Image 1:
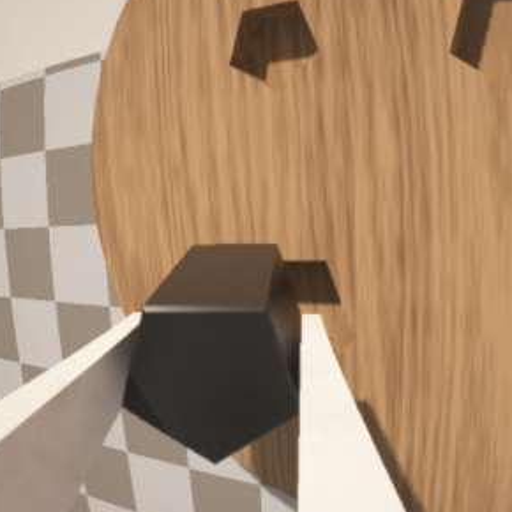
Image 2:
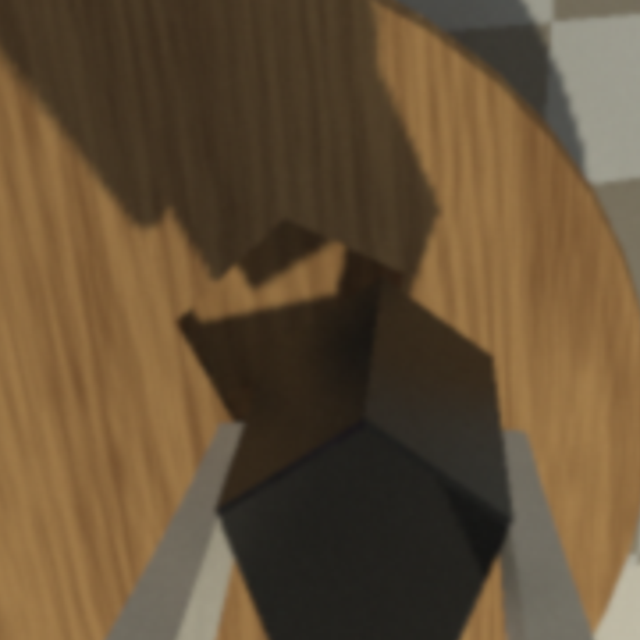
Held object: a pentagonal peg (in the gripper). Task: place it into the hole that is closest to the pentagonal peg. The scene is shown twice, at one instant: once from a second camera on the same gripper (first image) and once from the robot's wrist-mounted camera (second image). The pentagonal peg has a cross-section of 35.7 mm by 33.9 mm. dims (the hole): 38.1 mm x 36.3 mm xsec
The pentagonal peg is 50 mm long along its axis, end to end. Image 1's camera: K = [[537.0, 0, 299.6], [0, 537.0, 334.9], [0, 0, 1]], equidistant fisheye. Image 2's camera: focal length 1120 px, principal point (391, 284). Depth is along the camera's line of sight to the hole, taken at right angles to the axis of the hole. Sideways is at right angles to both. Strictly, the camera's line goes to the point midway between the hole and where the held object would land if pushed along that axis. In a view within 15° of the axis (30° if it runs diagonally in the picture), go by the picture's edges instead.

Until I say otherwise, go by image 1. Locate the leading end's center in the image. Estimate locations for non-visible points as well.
(236, 298)
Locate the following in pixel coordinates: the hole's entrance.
(289, 318)
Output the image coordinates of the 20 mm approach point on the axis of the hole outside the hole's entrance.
(257, 337)
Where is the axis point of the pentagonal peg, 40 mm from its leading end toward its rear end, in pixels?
(215, 362)
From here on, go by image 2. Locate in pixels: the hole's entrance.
(296, 330)
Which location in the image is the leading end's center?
(380, 383)
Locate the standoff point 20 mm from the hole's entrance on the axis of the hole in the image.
(332, 392)
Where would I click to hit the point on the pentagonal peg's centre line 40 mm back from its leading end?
(367, 517)
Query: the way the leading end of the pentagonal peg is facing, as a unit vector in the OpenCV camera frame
[0.03, -0.34, 0.94]
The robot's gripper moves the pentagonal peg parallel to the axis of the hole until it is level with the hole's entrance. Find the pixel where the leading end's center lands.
(362, 356)
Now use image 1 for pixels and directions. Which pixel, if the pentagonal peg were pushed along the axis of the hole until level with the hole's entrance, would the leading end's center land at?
(252, 291)
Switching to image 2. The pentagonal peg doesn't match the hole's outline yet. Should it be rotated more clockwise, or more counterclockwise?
It should be rotated more counterclockwise.
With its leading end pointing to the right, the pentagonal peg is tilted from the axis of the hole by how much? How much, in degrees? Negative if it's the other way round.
+16
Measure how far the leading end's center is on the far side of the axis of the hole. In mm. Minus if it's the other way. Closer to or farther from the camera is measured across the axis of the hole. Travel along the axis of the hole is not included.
+11
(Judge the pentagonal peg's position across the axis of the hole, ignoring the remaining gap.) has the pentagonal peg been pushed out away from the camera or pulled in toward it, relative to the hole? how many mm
pushed out away from the camera, 11 mm
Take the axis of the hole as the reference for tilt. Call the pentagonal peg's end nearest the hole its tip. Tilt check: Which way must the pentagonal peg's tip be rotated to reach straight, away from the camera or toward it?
The tip must be rotated 16° toward the camera.
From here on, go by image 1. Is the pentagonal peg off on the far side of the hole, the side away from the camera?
Yes
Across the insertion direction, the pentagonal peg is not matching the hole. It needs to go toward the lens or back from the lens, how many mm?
Toward the lens, 7 mm.
